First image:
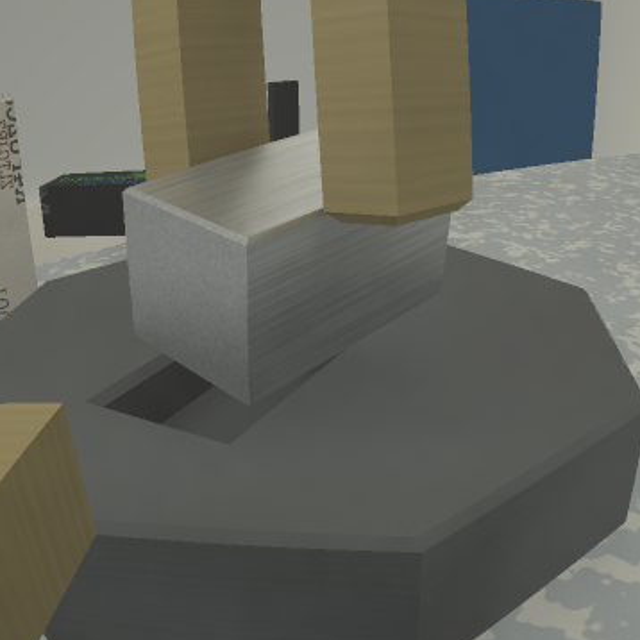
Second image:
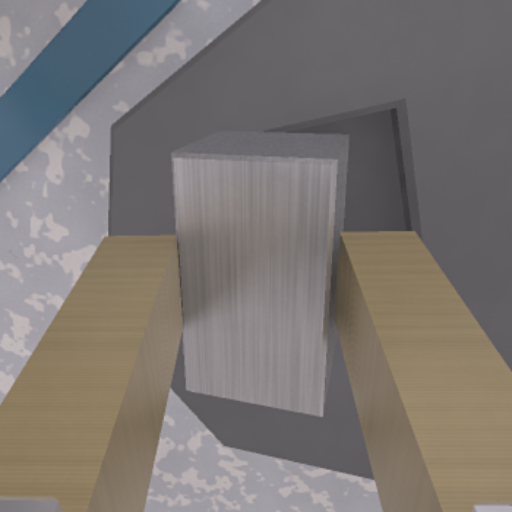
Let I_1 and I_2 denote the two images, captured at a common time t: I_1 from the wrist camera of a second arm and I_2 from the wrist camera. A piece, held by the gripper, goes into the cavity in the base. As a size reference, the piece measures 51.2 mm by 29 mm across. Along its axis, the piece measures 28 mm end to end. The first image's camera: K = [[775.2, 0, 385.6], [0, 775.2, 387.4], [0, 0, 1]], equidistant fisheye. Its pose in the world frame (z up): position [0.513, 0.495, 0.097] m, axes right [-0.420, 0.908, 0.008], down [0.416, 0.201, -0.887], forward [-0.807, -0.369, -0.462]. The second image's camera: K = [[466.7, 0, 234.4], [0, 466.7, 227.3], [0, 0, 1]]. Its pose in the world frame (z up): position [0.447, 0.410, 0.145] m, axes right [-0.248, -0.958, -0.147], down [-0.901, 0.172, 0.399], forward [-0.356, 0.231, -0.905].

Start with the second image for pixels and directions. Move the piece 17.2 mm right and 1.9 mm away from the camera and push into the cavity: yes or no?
No. Tilt the piece's tail end 8.1° right and 4.4° away from the camera, pivoting on its leading end. Roll it 12.7° counterclockwise, as seen from its tail end. Then make that move, and push it straight in.
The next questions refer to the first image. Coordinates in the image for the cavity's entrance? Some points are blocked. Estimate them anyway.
[240, 359]
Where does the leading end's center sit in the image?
[295, 315]
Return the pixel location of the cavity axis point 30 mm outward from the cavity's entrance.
[230, 217]
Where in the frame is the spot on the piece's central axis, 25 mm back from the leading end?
[299, 187]
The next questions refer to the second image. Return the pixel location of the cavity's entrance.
[350, 221]
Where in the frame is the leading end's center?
[280, 240]
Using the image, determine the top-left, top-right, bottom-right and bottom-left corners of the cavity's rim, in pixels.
[271, 137], [397, 109], [421, 298], [311, 313]
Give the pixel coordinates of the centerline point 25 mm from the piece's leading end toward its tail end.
[254, 286]
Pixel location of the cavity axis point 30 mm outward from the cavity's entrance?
[361, 278]
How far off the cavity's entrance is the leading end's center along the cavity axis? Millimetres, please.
14.3 mm
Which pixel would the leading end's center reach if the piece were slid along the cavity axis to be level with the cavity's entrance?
[283, 217]
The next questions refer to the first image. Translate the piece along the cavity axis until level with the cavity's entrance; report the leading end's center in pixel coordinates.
[298, 385]
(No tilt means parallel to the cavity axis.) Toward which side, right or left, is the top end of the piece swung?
right
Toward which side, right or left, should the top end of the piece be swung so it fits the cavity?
left
